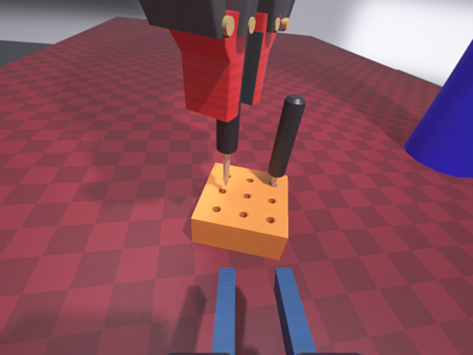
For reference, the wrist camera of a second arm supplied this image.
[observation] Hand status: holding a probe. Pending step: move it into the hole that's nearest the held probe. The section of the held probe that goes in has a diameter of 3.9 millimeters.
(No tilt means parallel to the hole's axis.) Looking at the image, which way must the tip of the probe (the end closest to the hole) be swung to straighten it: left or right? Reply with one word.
left
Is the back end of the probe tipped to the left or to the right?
left
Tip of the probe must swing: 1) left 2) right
1
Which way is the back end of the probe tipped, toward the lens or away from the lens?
Toward the lens
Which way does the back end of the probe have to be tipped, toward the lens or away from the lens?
Away from the lens
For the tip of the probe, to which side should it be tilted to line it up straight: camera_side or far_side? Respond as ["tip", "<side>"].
["tip", "camera_side"]
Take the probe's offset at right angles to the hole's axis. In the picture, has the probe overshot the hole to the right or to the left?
It has overshot to the right.
